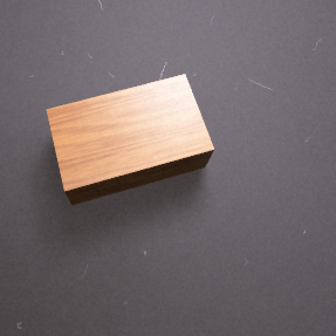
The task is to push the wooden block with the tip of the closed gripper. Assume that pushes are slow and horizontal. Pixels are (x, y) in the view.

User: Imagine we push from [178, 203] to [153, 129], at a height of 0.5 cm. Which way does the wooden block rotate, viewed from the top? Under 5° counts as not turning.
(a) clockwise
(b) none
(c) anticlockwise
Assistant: c
